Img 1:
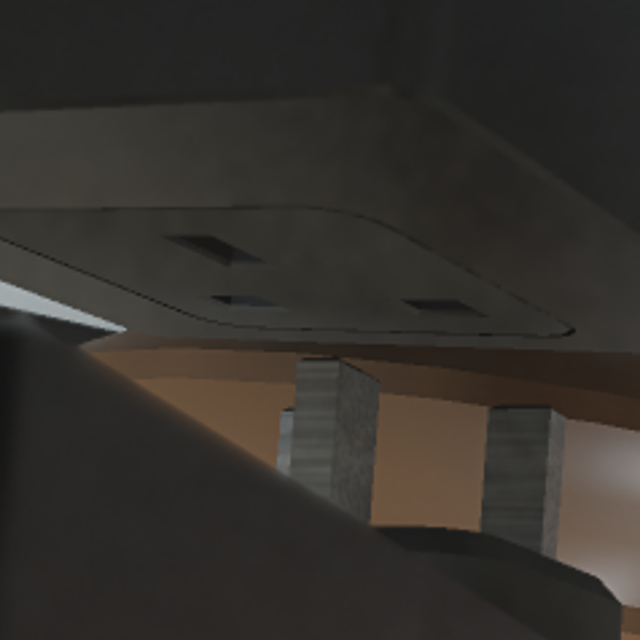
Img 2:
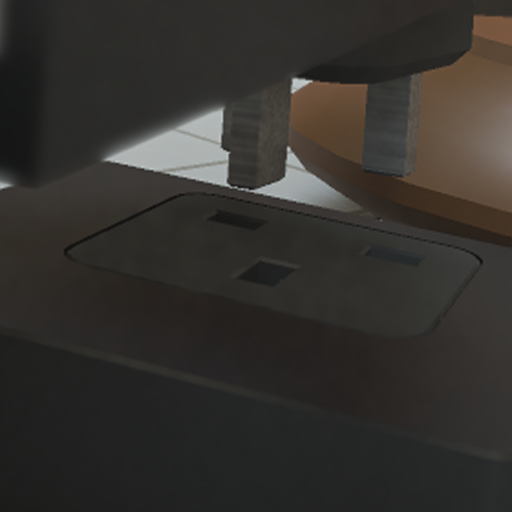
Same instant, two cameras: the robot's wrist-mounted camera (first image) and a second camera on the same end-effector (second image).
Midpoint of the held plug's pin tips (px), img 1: (377, 386)
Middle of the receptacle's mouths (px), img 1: (274, 276)
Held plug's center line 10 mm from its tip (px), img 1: (369, 495)
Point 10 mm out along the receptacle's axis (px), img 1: (258, 390)
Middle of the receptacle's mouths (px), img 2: (287, 255)
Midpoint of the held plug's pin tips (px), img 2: (284, 173)
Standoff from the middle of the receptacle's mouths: 7.2 mm
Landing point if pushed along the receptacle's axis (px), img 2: (275, 227)
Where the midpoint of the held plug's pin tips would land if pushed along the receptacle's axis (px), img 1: (389, 308)
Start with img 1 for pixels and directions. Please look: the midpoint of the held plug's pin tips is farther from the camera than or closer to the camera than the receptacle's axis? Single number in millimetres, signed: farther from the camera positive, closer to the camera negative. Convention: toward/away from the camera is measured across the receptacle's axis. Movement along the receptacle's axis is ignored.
4.8
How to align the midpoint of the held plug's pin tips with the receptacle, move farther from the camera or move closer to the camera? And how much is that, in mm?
4.8 mm closer
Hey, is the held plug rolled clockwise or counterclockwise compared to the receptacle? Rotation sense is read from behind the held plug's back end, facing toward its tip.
Clockwise
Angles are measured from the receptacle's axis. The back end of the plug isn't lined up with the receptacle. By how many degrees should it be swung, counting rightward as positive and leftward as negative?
-4°
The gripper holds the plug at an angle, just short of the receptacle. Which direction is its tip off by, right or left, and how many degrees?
Left, 4 degrees
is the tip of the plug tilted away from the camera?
yes
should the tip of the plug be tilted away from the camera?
no
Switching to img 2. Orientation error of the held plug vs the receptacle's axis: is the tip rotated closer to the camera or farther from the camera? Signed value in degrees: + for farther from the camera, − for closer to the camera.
-1
